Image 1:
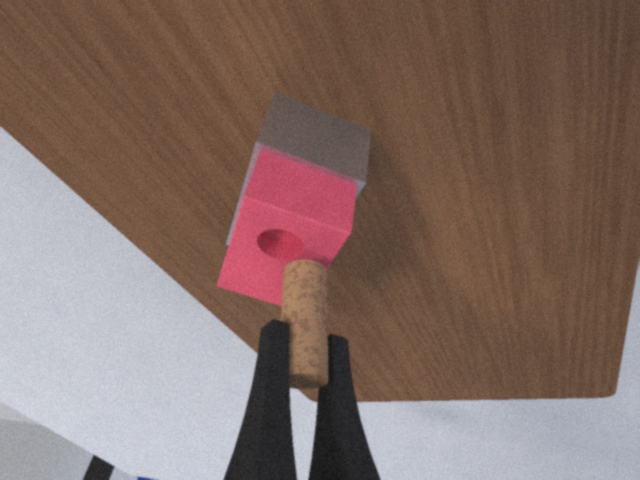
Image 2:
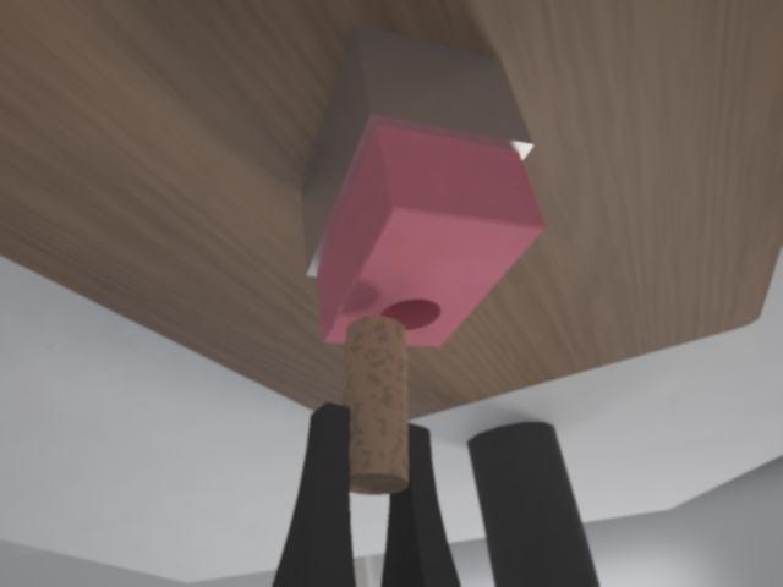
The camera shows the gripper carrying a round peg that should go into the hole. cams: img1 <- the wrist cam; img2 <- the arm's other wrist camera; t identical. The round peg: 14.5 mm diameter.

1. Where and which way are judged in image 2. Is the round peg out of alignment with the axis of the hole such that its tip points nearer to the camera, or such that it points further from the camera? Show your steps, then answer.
Tip at (376, 332)
30 mm back along its center line: (373, 453)
If it were straight, that would be at (393, 455)
The difference has a component of 3.4 px nearer to the camera
At about 1.31 px/mm, that's 3.4 / 1.31 = 2.6 mm
Its rear end leans asin(2.6 / 30) = 5° that way, so its tip points further from the camera
Answer: further
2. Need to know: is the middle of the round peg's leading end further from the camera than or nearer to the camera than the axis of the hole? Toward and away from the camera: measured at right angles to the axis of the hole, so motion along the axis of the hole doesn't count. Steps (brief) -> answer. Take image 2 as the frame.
Image 2: tip at (376, 332), hole at (409, 315)
Image 1: tip at (305, 271), hole at (280, 245)
Let g be the gap along the axis, d the offset away from image 2's camera, and s the offset to the right in image 2
s ≈ -9.0 mm
In image 2 it looks 2.6 mm out along the axis: 0.88 g + 0.48 d + 0.02 s = 2.6
In image 1 it looks 6.5 mm out along the axis: 0.79 g - 0.59 d + 0.19 s = 6.5
Solving: g = 6.2 mm, d = -5.6 mm
Answer: nearer
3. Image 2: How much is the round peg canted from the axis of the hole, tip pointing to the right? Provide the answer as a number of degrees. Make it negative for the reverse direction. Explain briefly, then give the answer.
Tip at (376, 332)
30 mm back along its center line: (373, 453)
If it were straight, that would be at (393, 455)
The difference has a component of 18.1 px to the left
At about 4.69 px/mm, that's 18.1 / 4.69 = 3.9 mm
Its rear end leans asin(3.9 / 30) = 7° that way, so its tip points to the right
Answer: 7
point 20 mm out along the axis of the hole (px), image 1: (267, 294)
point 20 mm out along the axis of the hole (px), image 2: (422, 388)
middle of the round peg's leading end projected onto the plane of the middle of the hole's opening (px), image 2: (373, 310)
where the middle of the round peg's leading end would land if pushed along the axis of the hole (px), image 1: (308, 257)
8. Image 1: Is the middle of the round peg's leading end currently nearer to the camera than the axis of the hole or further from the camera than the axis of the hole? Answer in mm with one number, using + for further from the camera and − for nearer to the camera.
3.1
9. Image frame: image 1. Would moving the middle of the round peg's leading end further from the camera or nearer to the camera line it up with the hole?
nearer
